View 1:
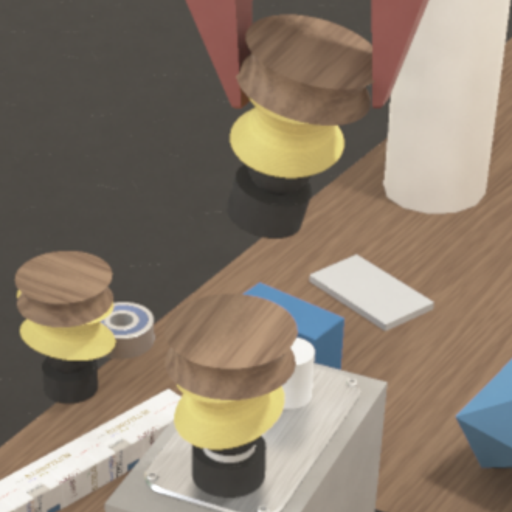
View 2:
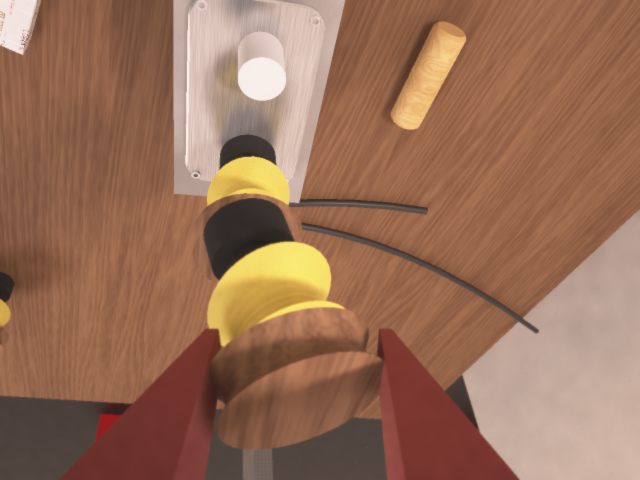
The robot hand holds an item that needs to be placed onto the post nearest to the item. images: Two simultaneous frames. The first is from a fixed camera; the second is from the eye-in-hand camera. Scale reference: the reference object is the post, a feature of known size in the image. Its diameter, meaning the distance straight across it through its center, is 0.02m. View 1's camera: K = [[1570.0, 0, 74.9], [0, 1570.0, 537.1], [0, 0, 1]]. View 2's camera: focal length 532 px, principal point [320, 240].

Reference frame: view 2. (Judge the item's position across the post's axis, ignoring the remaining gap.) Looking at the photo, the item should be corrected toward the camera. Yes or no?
Yes
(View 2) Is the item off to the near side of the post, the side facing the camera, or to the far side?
far
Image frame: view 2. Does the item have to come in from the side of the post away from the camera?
Yes
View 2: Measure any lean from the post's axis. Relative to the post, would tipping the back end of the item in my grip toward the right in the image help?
No
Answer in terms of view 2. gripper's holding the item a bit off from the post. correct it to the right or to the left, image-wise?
to the right
